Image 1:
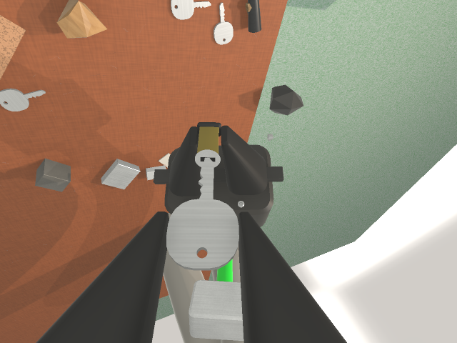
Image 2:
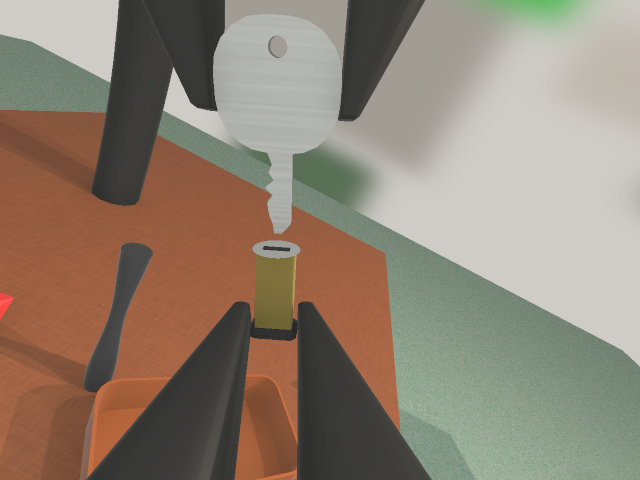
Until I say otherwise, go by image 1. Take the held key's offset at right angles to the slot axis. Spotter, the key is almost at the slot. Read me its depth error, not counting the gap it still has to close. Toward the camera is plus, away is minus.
+3.5 mm

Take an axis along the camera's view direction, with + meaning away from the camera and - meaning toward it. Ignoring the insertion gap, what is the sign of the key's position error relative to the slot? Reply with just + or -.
-

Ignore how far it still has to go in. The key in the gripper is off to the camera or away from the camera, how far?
To the camera, 3.5 mm.

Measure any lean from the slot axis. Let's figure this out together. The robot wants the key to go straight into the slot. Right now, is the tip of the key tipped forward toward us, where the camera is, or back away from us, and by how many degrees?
Forward toward us, 10 degrees.

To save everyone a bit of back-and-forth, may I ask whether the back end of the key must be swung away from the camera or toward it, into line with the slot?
Toward

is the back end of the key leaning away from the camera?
yes
